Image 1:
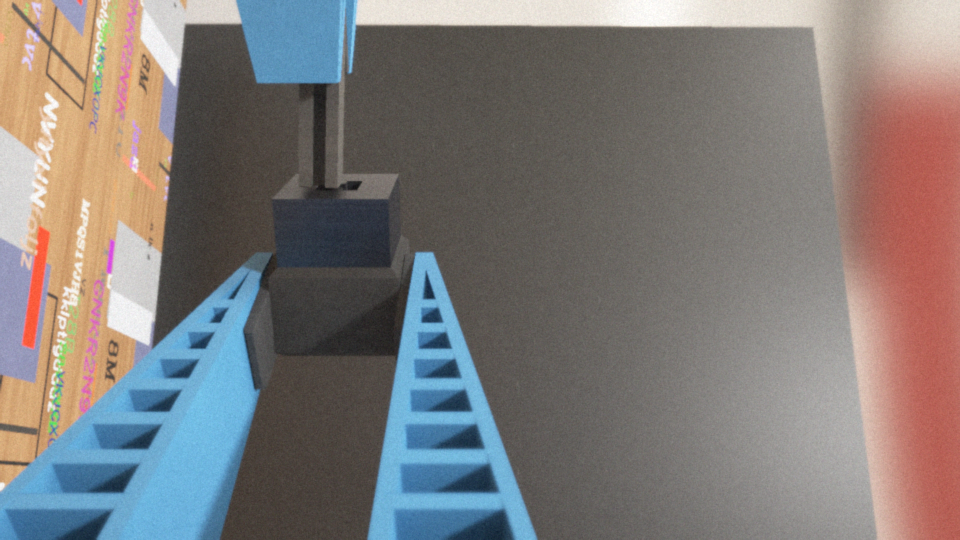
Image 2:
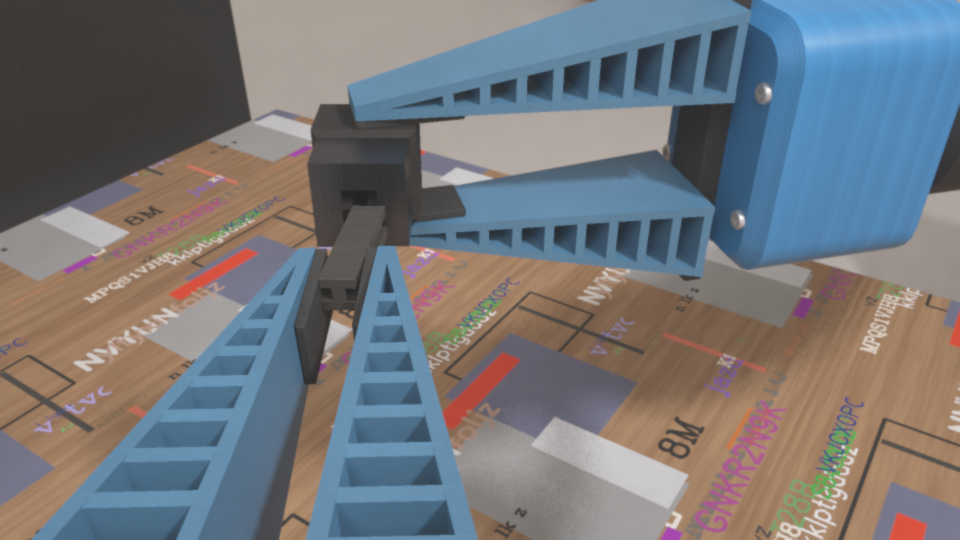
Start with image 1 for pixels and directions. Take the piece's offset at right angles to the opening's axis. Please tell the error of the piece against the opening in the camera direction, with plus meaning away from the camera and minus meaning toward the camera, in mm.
-2 mm
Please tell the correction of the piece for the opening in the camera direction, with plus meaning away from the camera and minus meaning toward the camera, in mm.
+2 mm
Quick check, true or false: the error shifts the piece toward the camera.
True
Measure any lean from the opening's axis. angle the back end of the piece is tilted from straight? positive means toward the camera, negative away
-4°
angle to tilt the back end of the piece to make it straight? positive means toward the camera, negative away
+4°
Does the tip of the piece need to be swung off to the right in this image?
Yes.
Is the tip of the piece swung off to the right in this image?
No.
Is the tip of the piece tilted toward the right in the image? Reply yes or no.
no
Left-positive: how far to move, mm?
-3 mm
